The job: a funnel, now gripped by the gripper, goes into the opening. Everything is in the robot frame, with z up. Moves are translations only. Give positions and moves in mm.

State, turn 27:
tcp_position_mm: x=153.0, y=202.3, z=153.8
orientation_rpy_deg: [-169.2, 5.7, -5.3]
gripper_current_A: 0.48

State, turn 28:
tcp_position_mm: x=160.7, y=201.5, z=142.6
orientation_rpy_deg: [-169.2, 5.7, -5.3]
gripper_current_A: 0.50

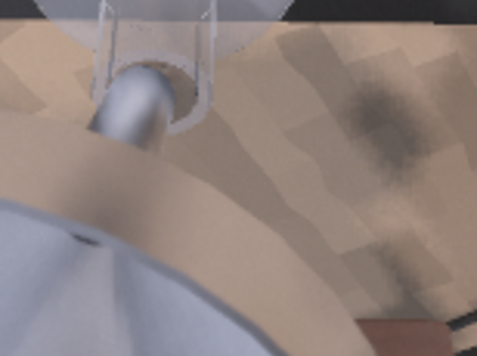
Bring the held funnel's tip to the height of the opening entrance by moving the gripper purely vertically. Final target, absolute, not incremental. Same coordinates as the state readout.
x=160.7, y=201.5, z=141.2

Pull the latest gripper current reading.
0.50 A

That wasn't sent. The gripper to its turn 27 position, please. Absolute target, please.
x=153.0, y=202.3, z=153.8
